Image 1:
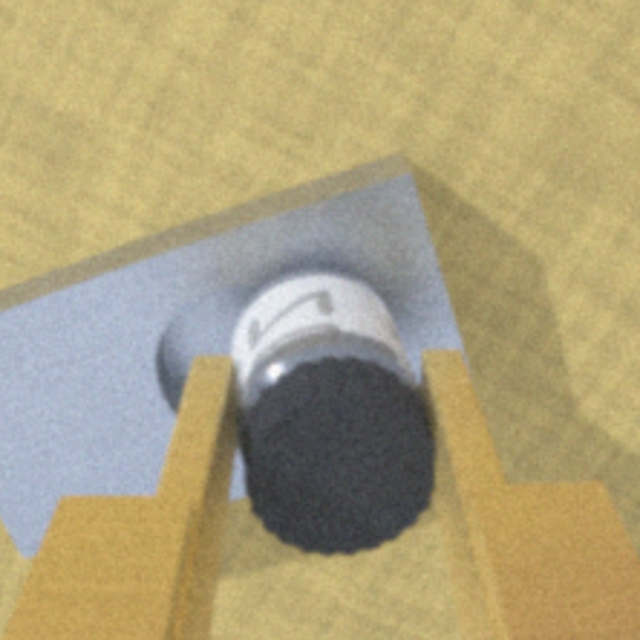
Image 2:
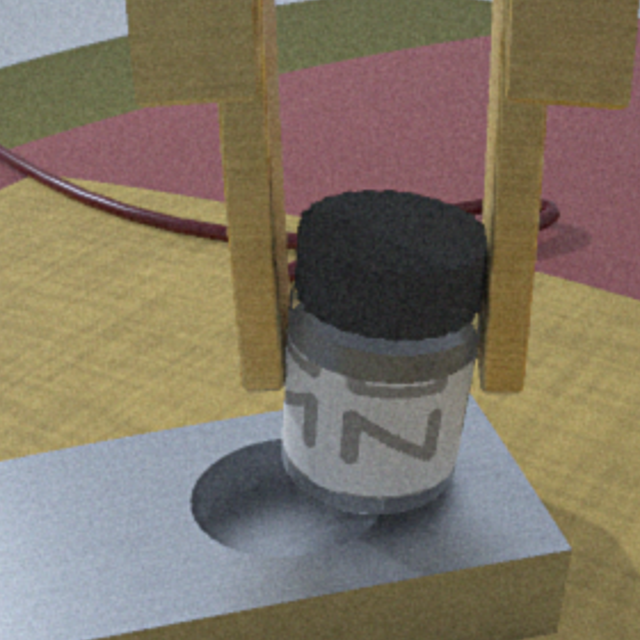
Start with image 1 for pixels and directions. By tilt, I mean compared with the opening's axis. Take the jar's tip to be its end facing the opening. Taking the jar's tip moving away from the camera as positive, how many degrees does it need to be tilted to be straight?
2.7°

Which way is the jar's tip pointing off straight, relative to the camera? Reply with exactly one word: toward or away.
toward

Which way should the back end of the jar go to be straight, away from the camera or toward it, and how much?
Toward the camera, 2.7 degrees.

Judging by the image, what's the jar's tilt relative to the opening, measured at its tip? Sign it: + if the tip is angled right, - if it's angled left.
-6.0°

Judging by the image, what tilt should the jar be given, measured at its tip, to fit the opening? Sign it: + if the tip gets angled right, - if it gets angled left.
6.0°

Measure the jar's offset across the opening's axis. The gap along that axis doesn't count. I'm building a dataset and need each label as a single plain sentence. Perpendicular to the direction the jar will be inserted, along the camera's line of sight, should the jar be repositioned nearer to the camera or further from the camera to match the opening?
It should be repositioned further from the camera.

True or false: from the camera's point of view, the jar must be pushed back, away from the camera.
True

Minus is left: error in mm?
13.5 mm
